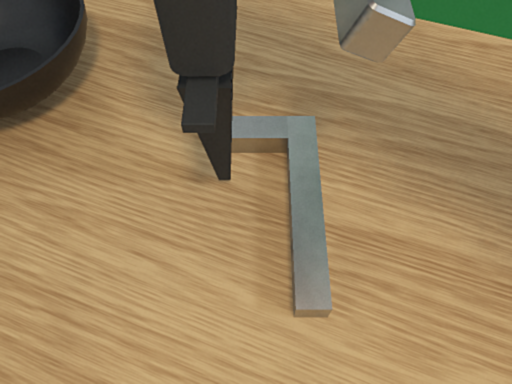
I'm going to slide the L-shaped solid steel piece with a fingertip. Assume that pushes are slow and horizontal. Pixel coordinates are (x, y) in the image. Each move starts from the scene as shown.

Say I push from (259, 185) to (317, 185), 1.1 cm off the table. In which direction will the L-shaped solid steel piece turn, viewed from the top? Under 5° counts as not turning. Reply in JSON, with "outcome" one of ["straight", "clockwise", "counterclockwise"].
{"outcome": "straight"}

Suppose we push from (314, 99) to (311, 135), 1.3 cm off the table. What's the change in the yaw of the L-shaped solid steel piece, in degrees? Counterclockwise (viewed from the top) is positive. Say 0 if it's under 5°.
0

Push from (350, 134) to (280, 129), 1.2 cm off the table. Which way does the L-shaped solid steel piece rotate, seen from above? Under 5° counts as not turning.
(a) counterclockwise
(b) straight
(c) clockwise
a

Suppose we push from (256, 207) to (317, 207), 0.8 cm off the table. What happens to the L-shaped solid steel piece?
It slides, and turns counterclockwise by about 15° (seen from above).

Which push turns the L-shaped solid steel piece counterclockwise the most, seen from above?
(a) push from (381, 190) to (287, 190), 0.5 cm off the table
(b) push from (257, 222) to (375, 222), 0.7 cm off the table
(b)

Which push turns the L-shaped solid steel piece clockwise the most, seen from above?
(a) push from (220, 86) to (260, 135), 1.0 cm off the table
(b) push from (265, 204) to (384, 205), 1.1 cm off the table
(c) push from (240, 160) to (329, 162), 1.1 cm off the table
(c)
